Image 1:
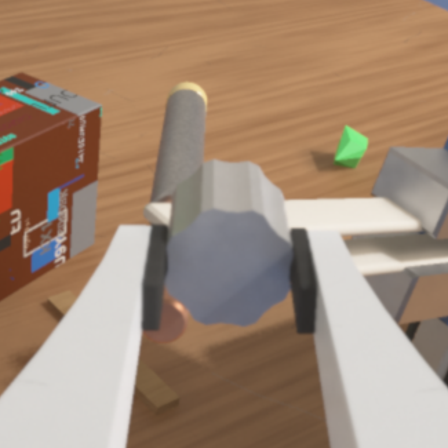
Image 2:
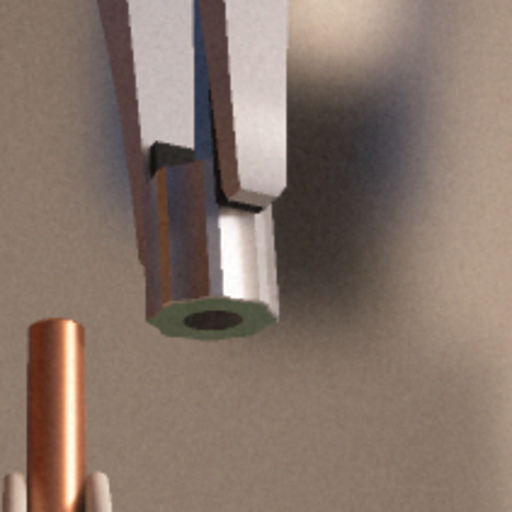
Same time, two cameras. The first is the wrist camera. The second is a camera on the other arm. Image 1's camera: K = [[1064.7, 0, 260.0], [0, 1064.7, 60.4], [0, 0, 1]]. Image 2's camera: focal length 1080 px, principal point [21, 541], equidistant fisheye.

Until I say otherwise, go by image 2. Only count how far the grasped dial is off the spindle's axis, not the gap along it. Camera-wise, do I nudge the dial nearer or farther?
farther
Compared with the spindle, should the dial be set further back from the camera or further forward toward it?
Further back
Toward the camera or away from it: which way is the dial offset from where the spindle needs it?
Toward
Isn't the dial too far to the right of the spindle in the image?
Yes
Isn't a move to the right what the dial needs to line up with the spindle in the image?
No
